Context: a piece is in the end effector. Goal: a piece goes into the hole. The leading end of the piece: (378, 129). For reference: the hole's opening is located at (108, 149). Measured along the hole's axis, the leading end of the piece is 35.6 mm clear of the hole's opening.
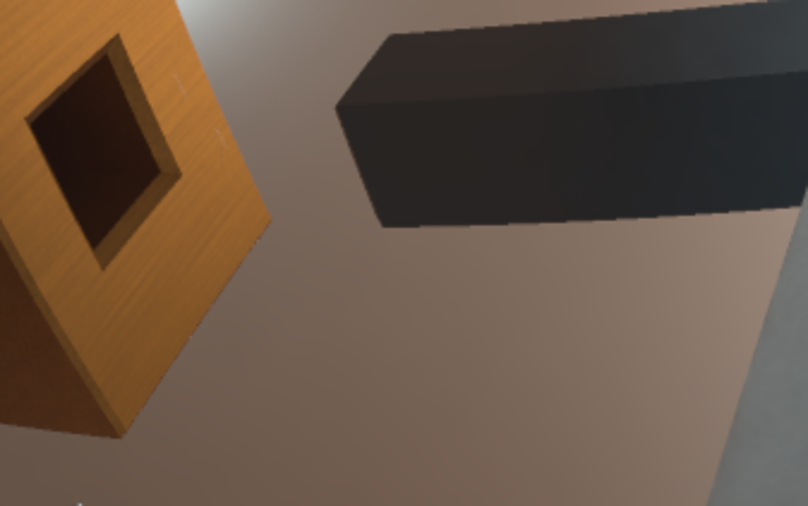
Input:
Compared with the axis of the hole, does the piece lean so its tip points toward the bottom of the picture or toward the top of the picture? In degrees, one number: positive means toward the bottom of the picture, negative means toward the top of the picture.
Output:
-2
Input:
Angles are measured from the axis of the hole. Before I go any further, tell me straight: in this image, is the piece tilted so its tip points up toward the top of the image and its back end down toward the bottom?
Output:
Yes
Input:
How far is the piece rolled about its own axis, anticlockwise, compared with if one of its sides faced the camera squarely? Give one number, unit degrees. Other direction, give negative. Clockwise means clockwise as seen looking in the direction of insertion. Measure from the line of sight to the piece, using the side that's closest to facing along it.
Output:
31
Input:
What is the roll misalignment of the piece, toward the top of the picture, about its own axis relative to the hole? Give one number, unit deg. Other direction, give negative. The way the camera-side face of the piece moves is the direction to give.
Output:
0
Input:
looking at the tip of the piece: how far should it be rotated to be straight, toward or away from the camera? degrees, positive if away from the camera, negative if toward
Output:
+2°
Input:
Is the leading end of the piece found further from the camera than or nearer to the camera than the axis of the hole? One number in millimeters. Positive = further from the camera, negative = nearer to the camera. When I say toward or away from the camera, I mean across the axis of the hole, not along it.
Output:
3.8
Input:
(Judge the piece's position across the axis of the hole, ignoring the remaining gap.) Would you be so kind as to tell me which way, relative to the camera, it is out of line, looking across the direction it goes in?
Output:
Away from the camera
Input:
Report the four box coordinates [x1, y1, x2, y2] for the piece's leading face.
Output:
[334, 45, 417, 216]
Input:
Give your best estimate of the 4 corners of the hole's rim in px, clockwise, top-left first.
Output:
(38, 124), (116, 51), (171, 171), (103, 251)
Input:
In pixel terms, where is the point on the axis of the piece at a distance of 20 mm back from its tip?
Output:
(554, 120)
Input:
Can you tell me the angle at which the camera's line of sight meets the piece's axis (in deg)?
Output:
61 degrees
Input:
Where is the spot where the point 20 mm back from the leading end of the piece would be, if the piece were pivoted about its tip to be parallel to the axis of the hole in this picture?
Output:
(551, 113)
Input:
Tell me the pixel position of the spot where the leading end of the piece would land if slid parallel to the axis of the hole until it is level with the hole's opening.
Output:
(129, 146)
